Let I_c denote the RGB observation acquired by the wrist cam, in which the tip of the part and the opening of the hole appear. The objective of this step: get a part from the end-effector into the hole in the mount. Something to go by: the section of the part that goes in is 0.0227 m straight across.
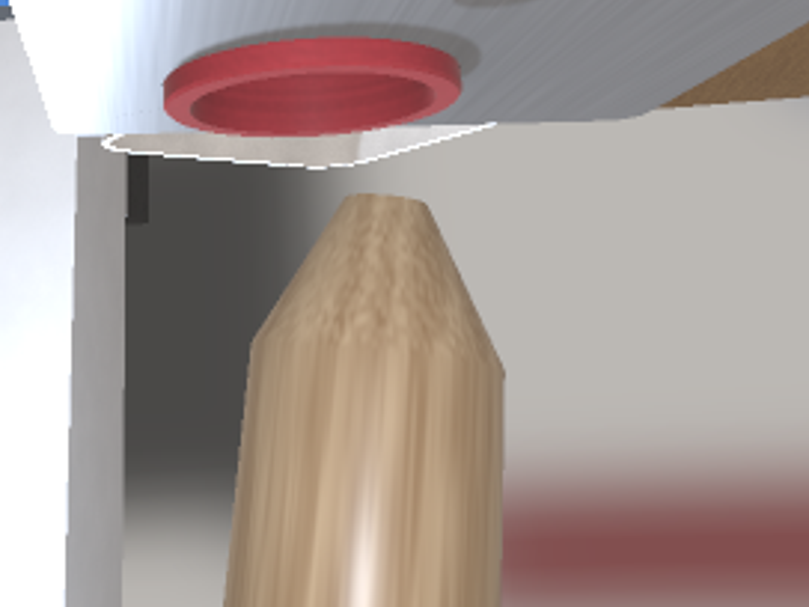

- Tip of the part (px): [386, 202]
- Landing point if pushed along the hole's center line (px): [376, 96]

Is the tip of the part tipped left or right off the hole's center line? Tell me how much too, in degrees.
Right, 9°

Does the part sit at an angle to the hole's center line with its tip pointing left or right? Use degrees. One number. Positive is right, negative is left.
9
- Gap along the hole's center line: 10.2 mm

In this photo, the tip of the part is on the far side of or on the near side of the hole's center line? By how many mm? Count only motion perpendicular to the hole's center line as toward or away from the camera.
Near side, 2.3 mm

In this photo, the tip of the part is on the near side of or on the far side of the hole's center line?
Near side

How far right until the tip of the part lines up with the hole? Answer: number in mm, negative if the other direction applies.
-6.4

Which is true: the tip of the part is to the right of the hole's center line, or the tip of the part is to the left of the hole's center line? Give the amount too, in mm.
Right, 6.4 mm
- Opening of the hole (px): [313, 105]
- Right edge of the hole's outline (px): [436, 97]
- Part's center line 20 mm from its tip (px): [371, 436]
